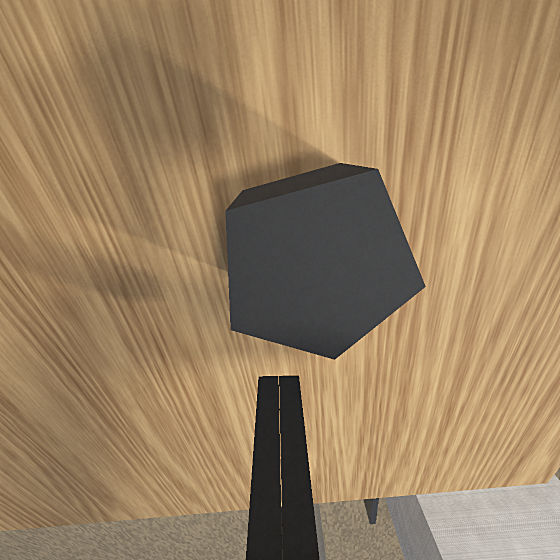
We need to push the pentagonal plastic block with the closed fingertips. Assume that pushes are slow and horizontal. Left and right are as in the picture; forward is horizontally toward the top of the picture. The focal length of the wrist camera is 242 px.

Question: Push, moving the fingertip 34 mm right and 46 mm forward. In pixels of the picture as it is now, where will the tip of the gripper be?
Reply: (372, 293)

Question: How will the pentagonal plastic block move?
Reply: It slides, and turns counterclockwise by about 45° (seen from above).
